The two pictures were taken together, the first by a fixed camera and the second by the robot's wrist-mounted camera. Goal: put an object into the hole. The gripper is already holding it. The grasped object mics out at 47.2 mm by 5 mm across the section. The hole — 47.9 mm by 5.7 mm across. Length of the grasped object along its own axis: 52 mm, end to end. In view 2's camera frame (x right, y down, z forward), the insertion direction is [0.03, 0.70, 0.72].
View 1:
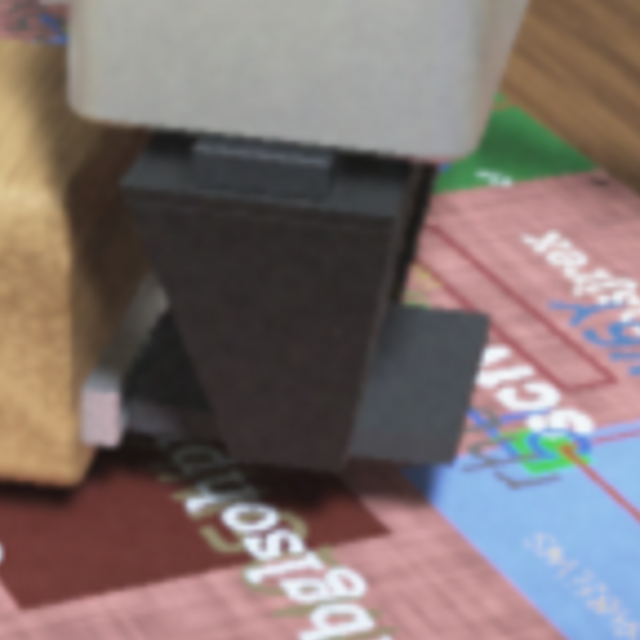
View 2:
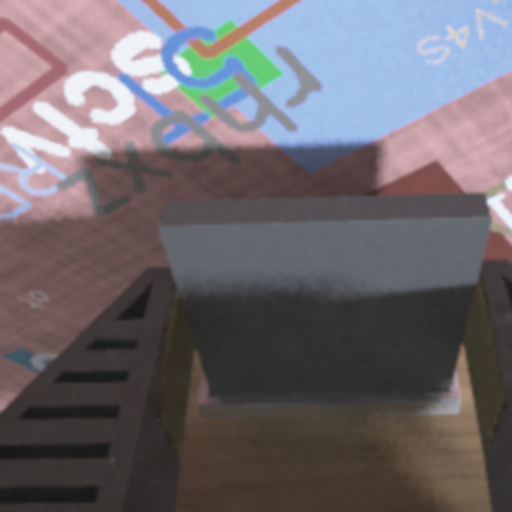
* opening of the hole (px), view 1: x=154, y=349
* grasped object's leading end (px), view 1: x=162, y=351
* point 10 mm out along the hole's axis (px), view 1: x=214, y=356
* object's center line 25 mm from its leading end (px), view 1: x=312, y=368
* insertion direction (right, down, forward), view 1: [-0.99, -0.11, 0.05]
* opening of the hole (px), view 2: x=328, y=381
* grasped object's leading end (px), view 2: x=329, y=378
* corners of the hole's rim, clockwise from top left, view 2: x=210, y=370, x=446, y=365, x=451, y=392, x=207, y=397
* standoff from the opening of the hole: 1.3 mm
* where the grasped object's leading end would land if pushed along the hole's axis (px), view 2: x=330, y=381
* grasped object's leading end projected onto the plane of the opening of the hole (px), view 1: x=154, y=350
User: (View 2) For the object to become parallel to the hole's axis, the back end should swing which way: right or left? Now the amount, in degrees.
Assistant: 0°
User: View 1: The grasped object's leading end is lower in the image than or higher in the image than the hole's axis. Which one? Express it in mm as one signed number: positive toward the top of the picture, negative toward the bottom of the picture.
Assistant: -0.1
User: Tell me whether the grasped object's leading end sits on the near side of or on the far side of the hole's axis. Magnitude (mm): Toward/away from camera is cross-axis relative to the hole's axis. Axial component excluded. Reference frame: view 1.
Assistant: 0.3 mm to the near side
